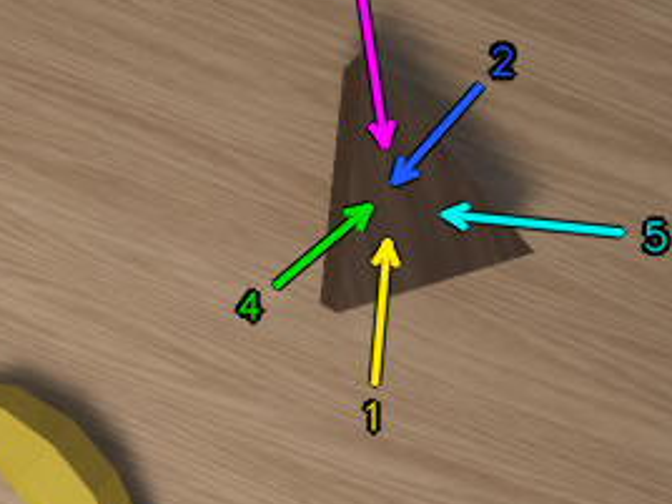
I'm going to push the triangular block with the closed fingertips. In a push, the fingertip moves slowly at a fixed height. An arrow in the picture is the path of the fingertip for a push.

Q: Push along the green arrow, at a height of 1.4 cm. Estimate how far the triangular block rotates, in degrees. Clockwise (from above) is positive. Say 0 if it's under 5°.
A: 0
